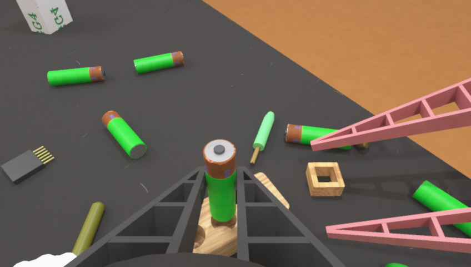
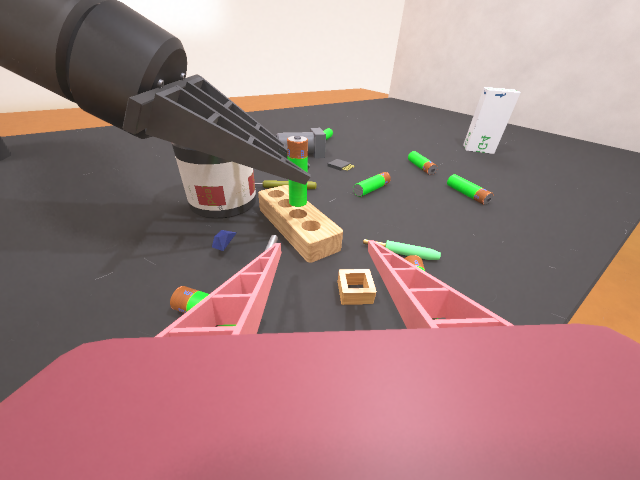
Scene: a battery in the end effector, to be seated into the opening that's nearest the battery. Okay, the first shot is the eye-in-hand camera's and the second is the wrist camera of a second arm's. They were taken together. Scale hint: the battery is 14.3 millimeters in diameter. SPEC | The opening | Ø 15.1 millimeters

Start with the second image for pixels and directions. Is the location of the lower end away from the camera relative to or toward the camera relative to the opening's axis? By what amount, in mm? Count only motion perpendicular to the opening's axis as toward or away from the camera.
0.0 mm
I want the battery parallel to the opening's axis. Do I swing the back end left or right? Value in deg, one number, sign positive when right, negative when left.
0
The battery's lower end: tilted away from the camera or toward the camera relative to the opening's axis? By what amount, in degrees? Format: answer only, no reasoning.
0°
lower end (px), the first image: (223, 210)
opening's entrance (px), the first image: (223, 219)
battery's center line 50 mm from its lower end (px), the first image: (219, 150)
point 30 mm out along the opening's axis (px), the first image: (221, 189)
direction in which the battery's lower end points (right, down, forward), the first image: [0.00, 0.71, 0.71]
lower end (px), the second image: (298, 202)
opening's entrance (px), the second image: (298, 213)
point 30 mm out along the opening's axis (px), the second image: (297, 179)
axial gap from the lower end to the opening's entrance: 10.1 mm
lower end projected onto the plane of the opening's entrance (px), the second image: (298, 213)
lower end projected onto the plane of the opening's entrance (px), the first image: (223, 219)
